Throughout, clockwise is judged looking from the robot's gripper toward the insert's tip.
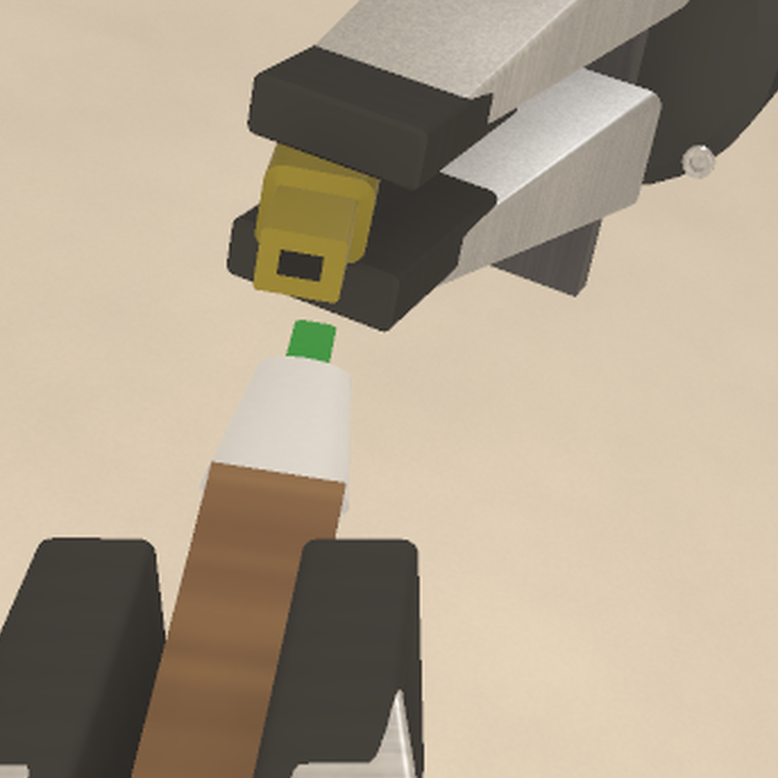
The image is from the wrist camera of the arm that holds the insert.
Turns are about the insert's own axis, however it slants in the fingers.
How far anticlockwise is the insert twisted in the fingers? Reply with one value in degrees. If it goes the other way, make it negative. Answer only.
-11
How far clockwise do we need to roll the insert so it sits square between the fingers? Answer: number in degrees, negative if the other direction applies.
-11
